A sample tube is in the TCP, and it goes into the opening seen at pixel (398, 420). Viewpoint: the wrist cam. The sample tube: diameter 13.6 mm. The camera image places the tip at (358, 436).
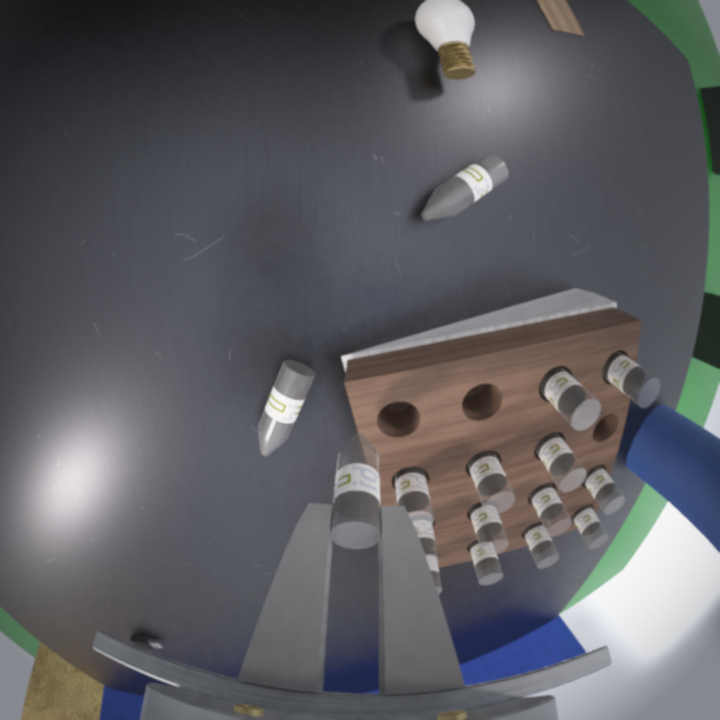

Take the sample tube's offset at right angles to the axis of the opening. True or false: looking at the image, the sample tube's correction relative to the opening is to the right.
True
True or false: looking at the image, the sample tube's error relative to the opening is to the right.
False
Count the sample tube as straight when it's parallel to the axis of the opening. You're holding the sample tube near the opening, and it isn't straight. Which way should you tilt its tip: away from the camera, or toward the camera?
away
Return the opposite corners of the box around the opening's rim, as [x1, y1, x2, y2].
[376, 401, 420, 437]
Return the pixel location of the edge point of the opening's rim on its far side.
(399, 437)
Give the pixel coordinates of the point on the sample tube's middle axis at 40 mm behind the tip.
(356, 524)
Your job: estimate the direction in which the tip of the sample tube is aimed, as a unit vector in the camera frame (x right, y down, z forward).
[0.01, -0.42, 0.91]
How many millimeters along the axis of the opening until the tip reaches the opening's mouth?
9.7 mm
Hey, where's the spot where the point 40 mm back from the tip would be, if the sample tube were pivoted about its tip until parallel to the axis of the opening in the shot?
(356, 521)
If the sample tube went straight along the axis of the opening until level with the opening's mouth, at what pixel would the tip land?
(359, 421)
